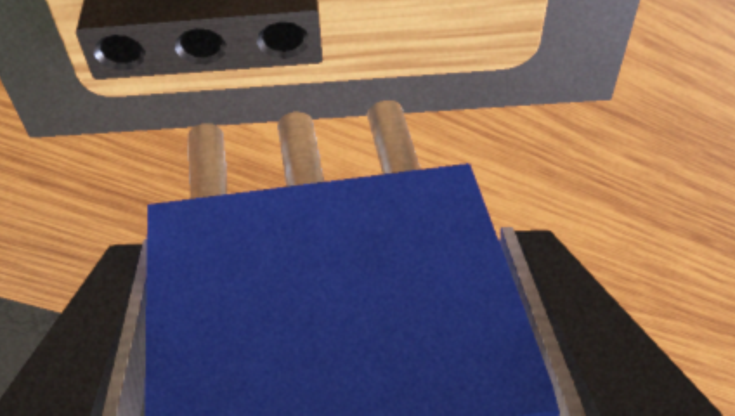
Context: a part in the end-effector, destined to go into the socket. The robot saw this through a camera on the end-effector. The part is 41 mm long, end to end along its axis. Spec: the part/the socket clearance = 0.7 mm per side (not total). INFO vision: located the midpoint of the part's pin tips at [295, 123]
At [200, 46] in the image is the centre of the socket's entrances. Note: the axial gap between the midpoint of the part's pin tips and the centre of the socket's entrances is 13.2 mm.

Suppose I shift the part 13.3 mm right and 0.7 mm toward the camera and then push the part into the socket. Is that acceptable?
Not yet. That move goes the wrong way. Swing the part's back end 6 degrees left, pivoting on its leading end. Move the part 13.3 mm left and 0.7 mm toward the camera. Then guide it straight in.
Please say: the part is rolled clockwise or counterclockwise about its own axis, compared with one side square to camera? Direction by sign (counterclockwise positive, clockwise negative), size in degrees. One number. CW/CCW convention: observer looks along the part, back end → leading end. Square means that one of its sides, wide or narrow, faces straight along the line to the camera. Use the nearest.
-3
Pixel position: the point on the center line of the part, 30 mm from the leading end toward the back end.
[333, 346]
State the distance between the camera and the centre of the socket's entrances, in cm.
11.4 cm
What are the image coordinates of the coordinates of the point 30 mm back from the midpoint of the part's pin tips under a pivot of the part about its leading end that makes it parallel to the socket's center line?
[303, 350]
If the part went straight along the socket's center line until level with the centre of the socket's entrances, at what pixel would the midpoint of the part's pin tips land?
[292, 52]
